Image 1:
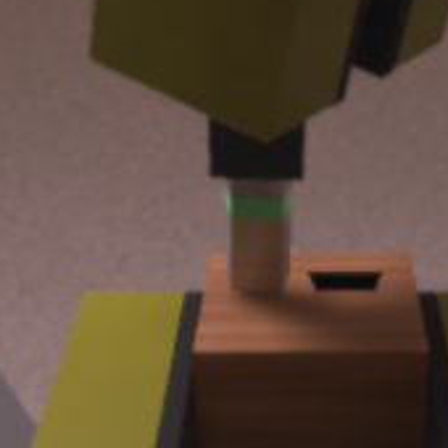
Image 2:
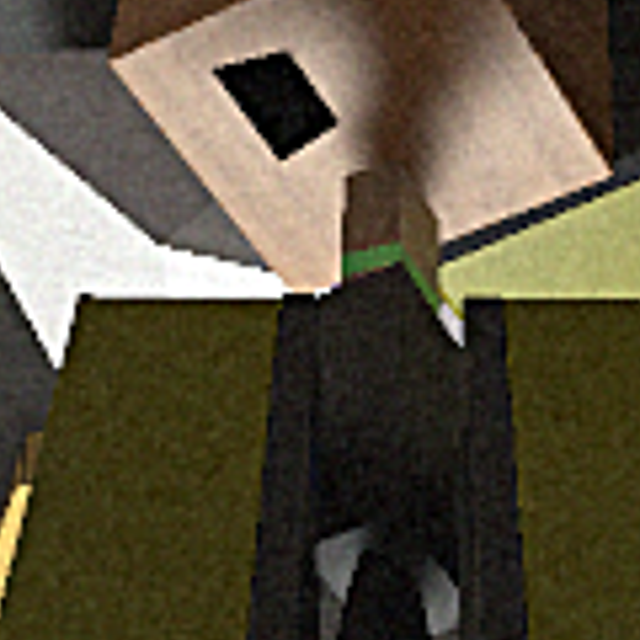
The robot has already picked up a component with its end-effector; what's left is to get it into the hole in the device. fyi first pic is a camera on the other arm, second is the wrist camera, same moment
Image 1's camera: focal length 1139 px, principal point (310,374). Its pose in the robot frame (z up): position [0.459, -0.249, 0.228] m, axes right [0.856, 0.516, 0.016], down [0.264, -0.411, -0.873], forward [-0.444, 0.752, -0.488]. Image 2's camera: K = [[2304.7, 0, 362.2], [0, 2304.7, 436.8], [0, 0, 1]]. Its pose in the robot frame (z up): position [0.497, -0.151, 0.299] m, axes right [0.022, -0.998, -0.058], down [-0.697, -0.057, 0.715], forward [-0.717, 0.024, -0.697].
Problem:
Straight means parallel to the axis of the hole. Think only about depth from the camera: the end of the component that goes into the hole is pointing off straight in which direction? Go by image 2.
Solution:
Away from the camera
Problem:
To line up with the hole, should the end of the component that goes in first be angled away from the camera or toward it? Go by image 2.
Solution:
toward
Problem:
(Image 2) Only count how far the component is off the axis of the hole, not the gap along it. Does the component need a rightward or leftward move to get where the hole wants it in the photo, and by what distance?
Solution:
Leftward, 8.6 mm
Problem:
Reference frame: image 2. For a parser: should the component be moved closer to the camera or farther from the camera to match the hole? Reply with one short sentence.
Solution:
It should be moved closer to the camera.
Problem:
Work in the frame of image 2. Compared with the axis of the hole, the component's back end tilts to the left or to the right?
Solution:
Right
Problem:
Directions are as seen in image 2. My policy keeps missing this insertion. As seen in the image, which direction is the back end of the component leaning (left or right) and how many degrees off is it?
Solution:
Right, 1.5 degrees
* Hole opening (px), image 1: (345,281)
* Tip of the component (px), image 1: (257,283)
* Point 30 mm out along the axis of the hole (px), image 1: (349,26)
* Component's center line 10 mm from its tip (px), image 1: (257,204)
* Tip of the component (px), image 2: (394,199)
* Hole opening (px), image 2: (279,101)
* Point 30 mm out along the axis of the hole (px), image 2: (244,412)
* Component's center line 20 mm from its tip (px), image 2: (393,387)
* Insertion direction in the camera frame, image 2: [0.05, -0.72, 0.69]
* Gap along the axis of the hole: 1.3 mm
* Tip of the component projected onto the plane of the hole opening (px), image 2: (395,187)
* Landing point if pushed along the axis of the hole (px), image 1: (257,293)
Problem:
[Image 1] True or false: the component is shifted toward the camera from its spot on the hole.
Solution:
True
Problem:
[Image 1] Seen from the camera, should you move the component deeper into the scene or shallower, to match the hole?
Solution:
Deeper
